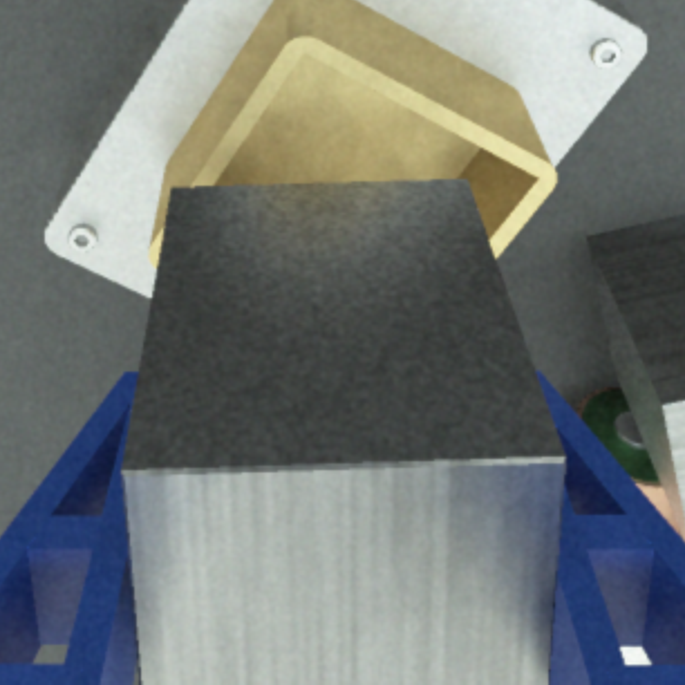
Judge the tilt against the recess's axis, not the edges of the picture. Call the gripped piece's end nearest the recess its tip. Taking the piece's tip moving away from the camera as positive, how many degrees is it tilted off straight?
3°
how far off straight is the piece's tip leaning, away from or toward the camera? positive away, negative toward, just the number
+3°
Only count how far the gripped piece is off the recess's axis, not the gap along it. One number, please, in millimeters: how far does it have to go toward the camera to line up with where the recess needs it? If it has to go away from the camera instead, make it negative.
+2.5 mm
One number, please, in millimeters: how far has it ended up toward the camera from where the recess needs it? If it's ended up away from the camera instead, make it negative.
-2.5 mm
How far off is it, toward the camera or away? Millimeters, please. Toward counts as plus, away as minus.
-2.5 mm
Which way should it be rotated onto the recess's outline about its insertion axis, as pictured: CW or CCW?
CW
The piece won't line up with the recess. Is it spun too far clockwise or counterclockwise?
It's spun 32° too far counterclockwise.
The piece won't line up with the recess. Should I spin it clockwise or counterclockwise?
Spin it 32° clockwise.
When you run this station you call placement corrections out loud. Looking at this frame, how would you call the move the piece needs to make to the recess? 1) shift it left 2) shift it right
2
